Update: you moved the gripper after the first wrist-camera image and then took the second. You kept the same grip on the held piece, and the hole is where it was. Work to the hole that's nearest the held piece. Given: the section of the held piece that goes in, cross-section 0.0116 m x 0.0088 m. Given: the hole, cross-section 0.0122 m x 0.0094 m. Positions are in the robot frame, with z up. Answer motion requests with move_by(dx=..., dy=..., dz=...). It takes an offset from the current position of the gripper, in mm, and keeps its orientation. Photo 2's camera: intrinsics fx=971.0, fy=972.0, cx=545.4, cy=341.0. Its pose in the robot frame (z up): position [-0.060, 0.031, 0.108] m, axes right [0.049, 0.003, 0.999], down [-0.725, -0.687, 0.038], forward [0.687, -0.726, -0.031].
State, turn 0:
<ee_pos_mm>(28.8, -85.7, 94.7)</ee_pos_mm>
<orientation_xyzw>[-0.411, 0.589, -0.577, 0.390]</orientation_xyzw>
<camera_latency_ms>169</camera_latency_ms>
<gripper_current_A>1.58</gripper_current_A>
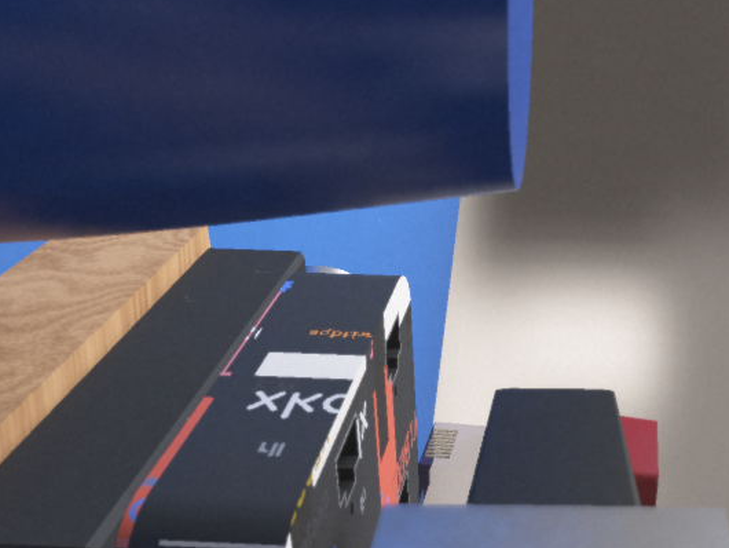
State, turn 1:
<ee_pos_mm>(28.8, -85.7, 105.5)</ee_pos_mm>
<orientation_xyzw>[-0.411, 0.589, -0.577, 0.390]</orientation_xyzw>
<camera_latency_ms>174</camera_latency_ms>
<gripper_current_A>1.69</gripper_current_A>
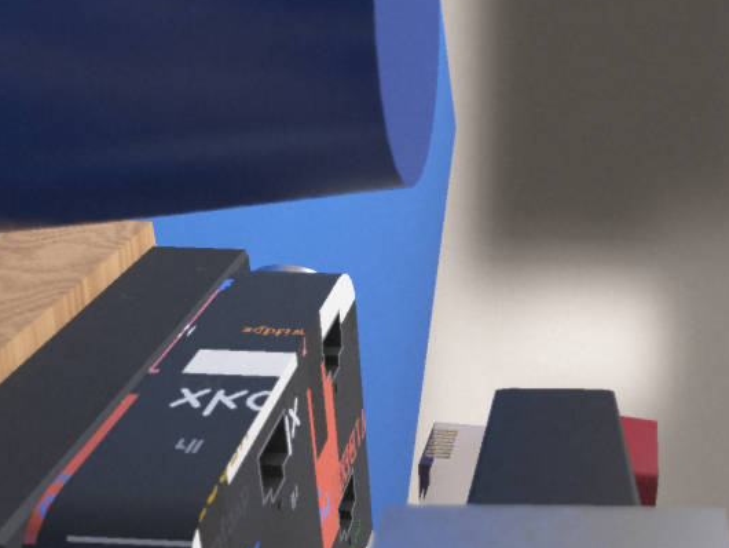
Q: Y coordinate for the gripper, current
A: -85.7 mm

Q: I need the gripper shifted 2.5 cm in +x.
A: move_by(dx=25.0, dy=0.0, dz=0.0)

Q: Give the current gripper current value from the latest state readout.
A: 1.69 A

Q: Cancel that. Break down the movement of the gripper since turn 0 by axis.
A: (0.0, 0.0, 10.8)
